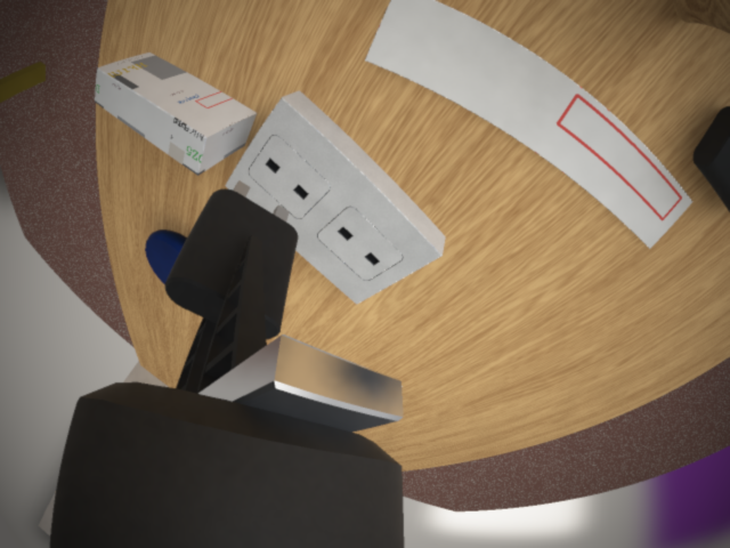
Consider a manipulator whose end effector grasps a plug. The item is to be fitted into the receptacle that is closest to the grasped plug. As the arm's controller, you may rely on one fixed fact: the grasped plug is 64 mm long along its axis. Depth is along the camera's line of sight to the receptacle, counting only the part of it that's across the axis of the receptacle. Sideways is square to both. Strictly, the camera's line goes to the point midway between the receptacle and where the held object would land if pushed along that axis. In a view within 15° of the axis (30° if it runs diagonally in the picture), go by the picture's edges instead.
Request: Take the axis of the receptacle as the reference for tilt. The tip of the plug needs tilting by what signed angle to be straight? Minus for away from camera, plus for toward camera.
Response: +8.6°
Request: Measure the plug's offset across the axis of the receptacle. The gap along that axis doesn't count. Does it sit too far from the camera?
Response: No.
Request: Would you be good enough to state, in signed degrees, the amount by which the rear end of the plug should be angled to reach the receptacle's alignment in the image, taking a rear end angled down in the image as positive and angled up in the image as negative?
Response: -16.4°
